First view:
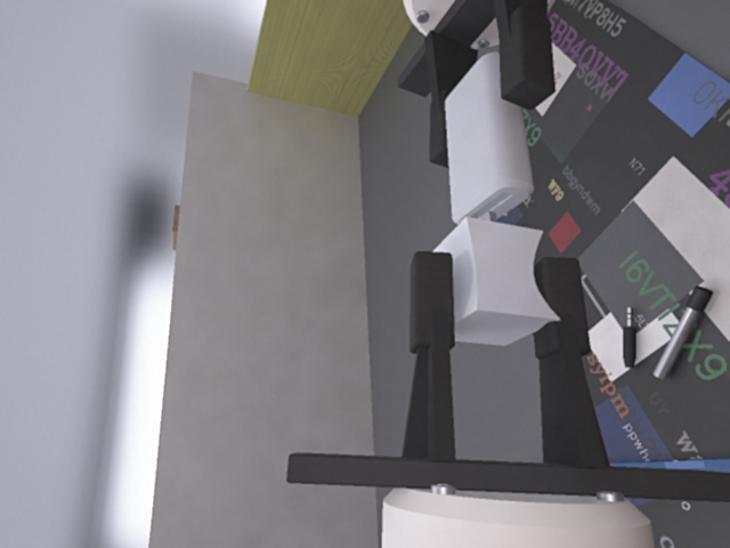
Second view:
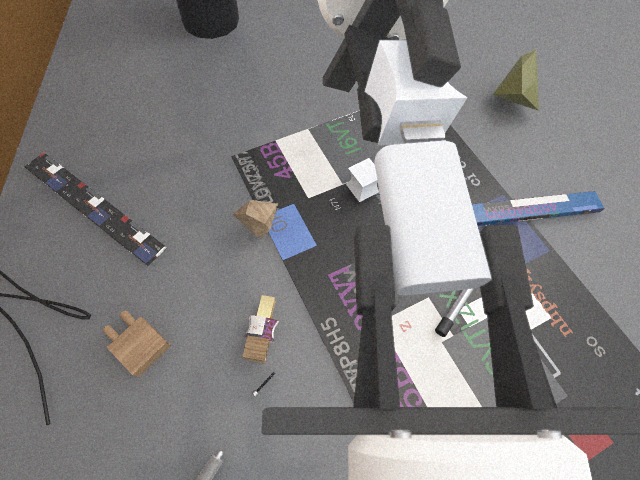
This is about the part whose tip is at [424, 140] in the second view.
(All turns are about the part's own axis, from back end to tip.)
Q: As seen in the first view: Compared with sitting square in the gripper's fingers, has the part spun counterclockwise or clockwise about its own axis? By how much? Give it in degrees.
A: 16 degrees clockwise
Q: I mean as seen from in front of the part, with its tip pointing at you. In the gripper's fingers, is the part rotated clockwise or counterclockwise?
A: Counterclockwise
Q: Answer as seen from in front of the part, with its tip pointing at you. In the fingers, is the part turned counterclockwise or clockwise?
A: Counterclockwise
